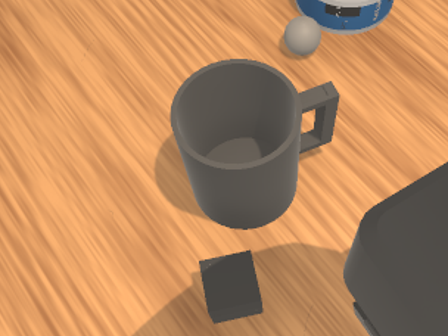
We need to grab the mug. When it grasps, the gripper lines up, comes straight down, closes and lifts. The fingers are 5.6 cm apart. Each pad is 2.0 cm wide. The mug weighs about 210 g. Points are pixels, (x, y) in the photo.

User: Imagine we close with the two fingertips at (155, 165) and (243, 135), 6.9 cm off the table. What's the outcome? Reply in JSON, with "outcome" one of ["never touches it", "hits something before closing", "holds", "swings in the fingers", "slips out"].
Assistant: {"outcome": "holds"}
